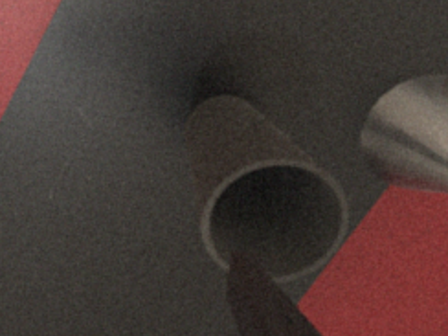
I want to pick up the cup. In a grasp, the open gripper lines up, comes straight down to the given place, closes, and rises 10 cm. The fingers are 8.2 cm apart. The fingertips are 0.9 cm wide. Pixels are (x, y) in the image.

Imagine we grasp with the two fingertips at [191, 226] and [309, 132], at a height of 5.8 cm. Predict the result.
It's held firmly, and lifts cleanly.
